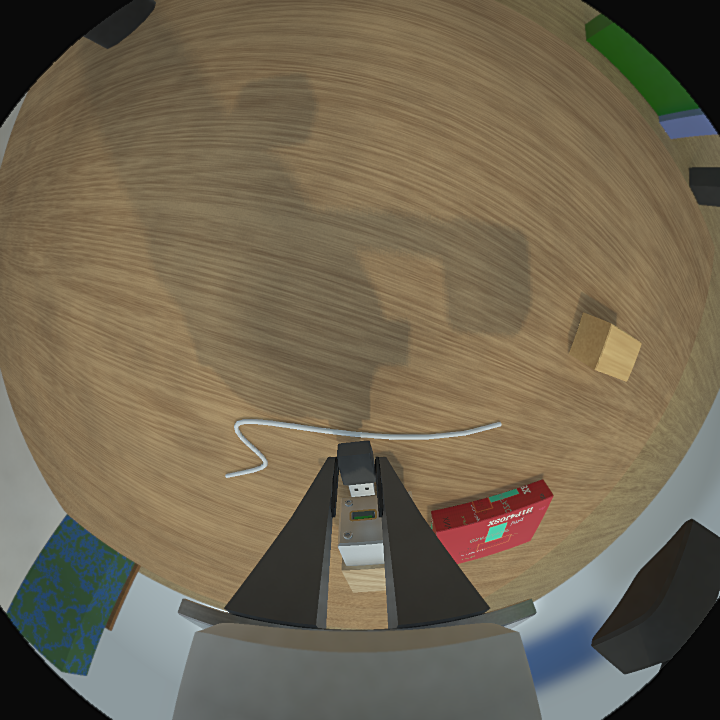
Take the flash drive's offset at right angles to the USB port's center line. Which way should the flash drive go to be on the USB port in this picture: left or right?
left
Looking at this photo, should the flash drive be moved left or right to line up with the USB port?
It should be moved left.
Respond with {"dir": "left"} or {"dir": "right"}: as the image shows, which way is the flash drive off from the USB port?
{"dir": "right"}
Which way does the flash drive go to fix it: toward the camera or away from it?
Toward the camera, 1.8 mm.
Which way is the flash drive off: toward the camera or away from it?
Away from the camera, 1.8 mm.
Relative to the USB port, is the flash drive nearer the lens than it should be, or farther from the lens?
Farther
